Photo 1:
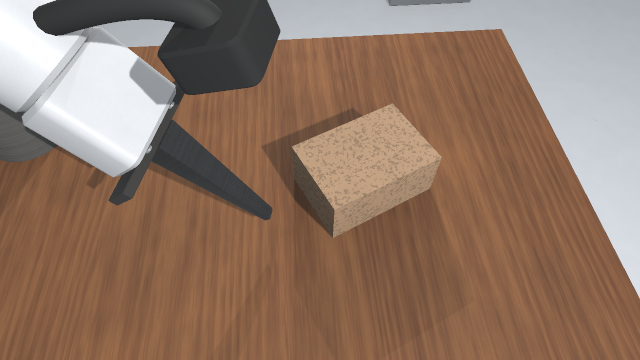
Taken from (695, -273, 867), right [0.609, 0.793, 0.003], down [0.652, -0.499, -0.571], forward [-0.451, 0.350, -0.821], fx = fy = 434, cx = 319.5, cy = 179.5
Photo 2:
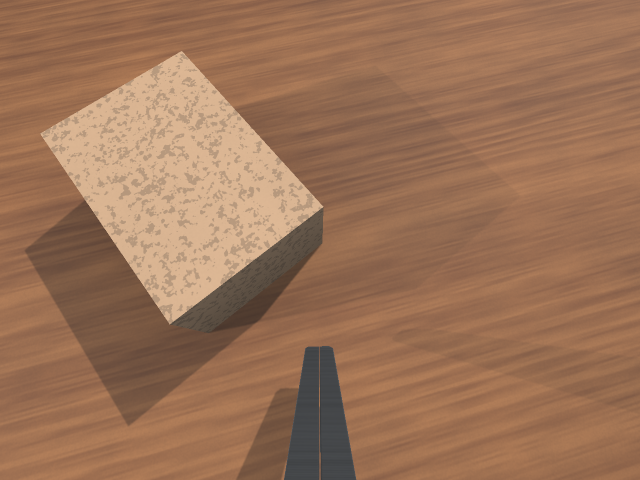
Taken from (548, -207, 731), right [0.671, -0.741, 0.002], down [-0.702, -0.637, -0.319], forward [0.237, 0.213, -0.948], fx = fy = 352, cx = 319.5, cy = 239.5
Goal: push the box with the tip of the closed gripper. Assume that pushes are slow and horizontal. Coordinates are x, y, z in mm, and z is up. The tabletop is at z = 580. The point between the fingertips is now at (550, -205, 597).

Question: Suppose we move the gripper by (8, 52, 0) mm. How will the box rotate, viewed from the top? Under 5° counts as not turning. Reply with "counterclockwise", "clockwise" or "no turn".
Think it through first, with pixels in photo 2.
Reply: The push goes from (319, 350) to (235, 243).
In photo 2, it goes mostly up.
The center of mass is at (195, 193). Projected to the push's height, it's at (197, 197).
The push's line passes through the center of mass.
Pushing up, through the center of mass, slides it with almost no turn.
Answer: no turn

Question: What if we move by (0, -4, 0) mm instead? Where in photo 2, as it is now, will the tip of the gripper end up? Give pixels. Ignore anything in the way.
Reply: (328, 358)
